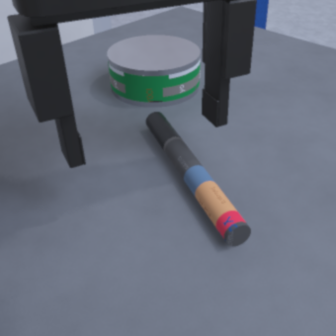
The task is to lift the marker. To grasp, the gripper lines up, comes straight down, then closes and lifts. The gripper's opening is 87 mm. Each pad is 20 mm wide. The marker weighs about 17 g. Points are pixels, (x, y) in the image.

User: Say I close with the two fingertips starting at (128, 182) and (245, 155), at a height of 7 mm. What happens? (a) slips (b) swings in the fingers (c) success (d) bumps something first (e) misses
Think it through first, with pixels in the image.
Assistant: Way in: clear.
The fingers overlap it by 9 mm from their tips.
Width at the pads: 16 mm
Once gripped, the pads press on it head-on.
Weight: about 17 g
Center of mass: (189, 168), 1 mm horizontally from the middle of where it's gripped
The pads can hold that.
Answer: c
